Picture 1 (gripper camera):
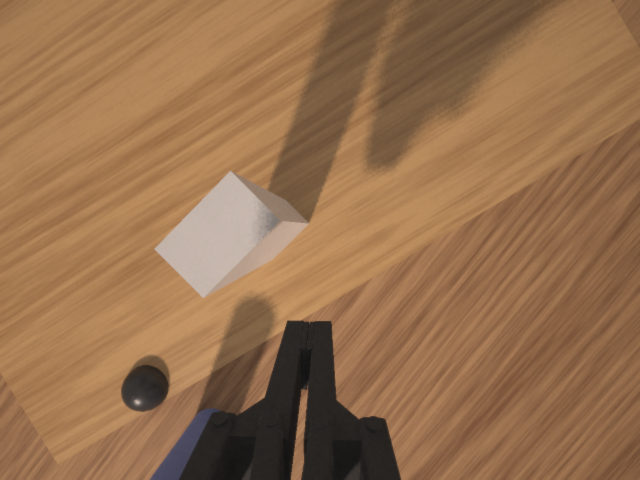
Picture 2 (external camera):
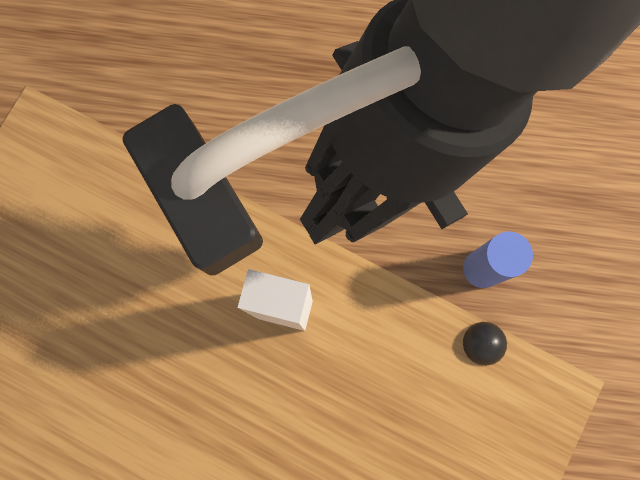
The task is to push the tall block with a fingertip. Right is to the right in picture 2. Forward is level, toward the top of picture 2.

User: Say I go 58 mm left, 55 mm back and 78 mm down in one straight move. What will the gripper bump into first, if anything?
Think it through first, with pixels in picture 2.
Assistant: Path of the gripper's tip: (320, 224) to (242, 318)
Height above the table: 90 mm to 11 mm
After 46 mm, a finger hits the tall block at (309, 288).
Answer: The tall block
